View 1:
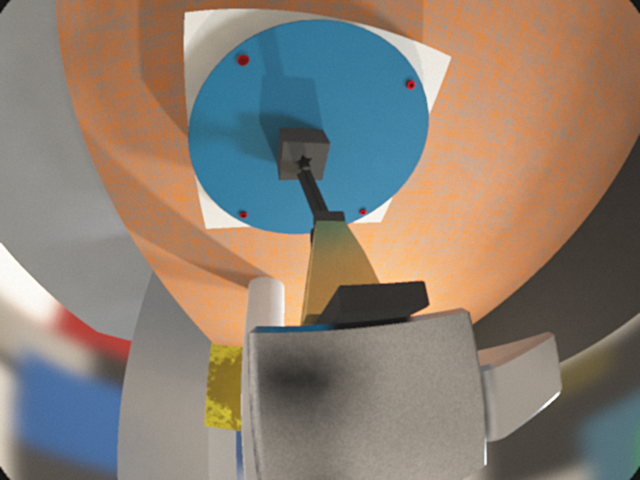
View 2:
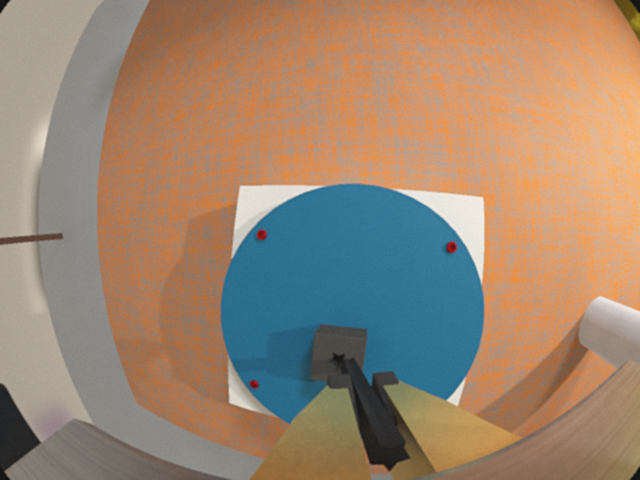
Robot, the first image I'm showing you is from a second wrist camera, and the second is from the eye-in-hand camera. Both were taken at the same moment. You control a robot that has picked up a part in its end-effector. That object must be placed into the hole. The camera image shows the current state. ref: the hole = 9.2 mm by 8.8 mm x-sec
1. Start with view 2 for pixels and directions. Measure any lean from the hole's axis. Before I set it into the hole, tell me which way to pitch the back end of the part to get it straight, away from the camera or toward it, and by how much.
Away from the camera by 10°
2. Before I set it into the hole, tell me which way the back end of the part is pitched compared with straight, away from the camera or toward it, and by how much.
Toward the camera by 10°
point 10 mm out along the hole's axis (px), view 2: x=334, y=369
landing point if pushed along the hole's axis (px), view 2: x=348, y=361
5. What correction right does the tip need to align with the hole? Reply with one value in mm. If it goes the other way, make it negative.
-5.0
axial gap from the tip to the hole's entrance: 2.8 mm
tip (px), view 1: x=303, y=173
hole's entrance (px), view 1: x=304, y=162
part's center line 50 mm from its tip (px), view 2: x=370, y=412
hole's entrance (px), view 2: x=337, y=360
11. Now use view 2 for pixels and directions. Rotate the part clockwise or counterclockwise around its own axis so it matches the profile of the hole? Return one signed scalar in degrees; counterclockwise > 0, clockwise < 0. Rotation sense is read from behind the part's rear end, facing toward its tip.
-6
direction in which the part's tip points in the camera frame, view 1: [-0.33, -0.84, 0.43]
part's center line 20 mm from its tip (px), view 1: x=316, y=202
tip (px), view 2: x=348, y=364
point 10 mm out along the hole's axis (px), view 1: x=307, y=173
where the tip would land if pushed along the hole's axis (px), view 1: x=303, y=170
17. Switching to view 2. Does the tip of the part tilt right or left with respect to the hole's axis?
left
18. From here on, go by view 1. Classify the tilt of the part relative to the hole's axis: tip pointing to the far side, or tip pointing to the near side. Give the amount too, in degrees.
near side, 13°
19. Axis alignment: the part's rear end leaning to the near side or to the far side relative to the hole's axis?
far side
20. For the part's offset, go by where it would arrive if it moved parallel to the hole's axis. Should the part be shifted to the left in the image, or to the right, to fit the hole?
It should be shifted to the right.
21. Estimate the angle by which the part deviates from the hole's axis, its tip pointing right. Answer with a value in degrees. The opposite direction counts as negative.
-5
